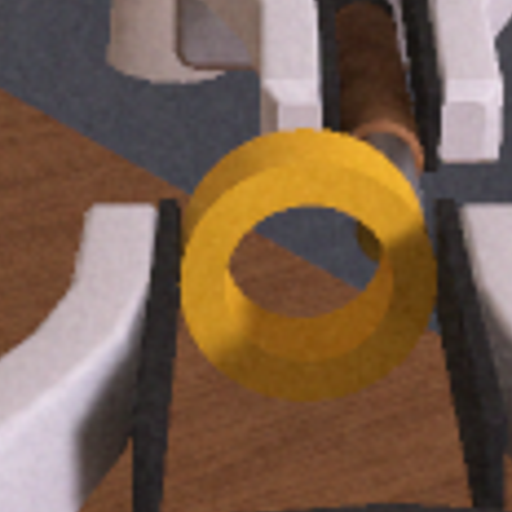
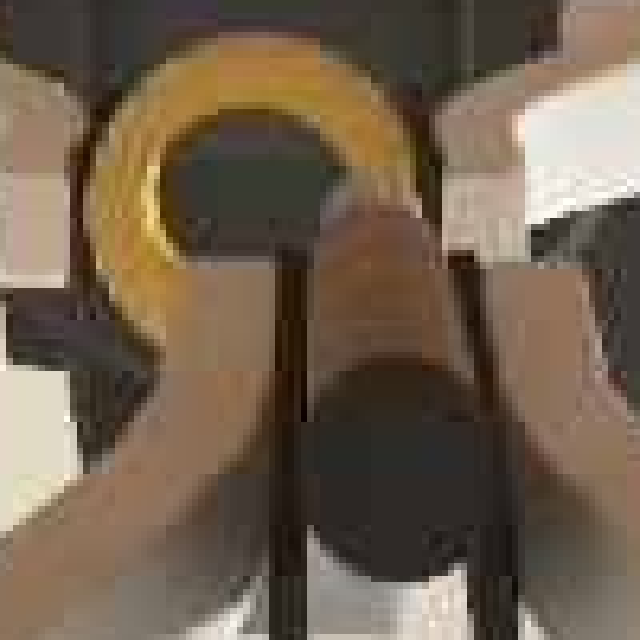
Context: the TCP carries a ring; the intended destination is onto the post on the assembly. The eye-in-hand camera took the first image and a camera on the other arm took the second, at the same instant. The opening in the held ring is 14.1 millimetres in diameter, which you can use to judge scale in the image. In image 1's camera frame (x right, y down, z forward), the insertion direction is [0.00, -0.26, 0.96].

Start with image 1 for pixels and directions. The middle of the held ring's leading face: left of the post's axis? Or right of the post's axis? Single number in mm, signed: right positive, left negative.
-8
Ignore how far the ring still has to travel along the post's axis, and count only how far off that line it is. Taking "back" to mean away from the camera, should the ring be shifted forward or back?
back
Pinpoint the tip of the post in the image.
(392, 232)
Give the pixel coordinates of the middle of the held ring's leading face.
(302, 243)
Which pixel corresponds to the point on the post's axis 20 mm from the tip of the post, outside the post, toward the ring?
(406, 326)
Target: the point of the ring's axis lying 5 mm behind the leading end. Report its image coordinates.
(306, 266)
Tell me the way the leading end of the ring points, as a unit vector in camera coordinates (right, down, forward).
[-0.04, -0.27, 0.96]
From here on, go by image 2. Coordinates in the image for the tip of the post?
(372, 218)
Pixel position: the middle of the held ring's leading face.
(249, 212)
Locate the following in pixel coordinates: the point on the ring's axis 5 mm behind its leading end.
(254, 199)
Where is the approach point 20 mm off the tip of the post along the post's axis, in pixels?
(367, 171)
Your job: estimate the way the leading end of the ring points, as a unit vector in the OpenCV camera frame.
[-0.04, 0.08, -1.00]
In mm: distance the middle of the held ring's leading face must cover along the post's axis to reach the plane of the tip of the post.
3 mm
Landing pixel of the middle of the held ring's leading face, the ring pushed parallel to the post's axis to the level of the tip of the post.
(249, 219)
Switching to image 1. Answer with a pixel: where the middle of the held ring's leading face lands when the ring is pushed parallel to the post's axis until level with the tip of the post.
(302, 231)
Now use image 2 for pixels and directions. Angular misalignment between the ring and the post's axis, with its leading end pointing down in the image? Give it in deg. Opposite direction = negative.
0.2
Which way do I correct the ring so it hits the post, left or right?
right
